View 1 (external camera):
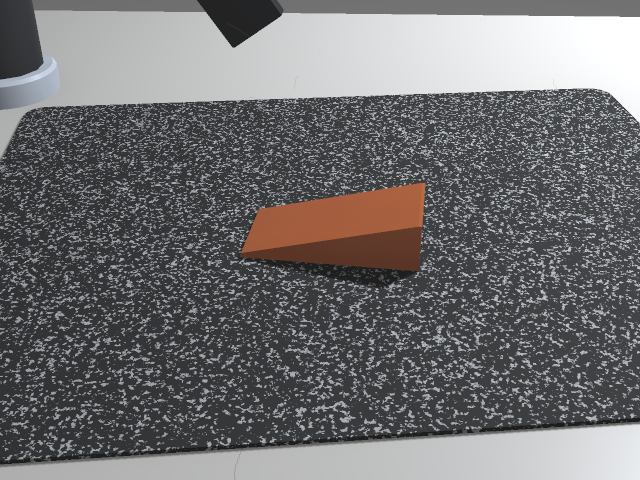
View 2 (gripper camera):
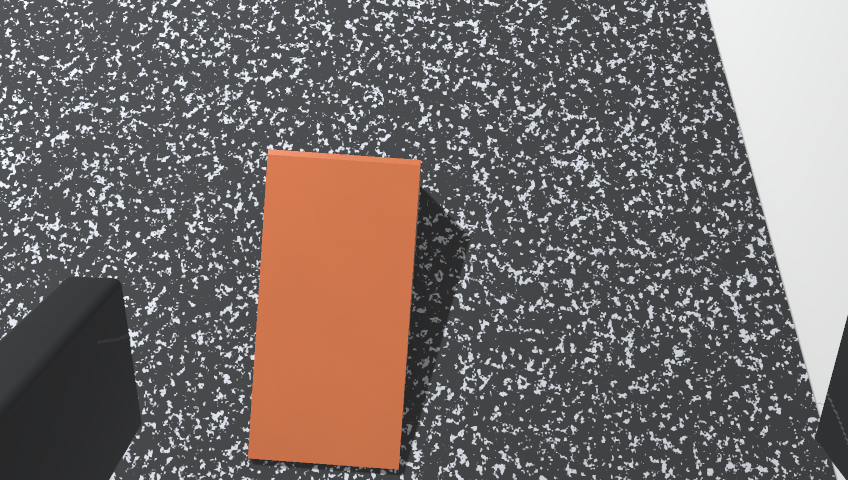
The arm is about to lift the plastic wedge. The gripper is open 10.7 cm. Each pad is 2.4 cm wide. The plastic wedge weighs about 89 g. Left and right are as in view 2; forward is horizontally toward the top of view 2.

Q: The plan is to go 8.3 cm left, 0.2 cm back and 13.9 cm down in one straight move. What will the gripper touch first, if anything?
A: Nothing
